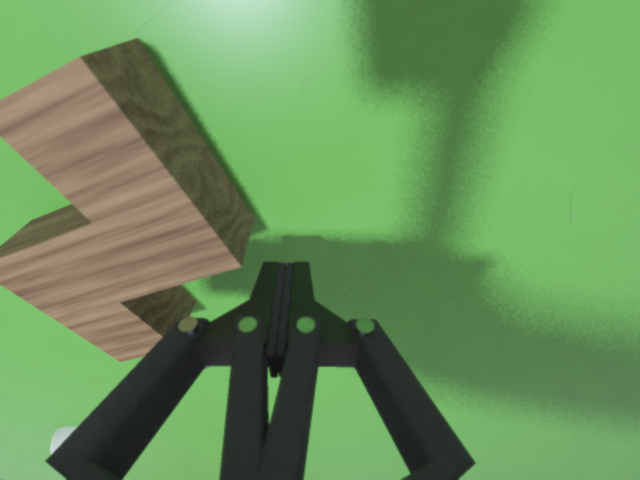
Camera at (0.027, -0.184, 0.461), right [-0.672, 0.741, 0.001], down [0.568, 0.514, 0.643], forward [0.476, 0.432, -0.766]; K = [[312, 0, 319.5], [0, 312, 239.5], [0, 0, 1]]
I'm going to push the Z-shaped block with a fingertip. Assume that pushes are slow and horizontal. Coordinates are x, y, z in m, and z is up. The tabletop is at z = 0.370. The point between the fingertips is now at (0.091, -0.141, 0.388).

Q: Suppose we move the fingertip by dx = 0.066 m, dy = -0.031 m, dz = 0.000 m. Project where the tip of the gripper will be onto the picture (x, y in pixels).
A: (122, 324)

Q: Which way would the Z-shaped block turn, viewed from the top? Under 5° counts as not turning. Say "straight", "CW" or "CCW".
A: CW
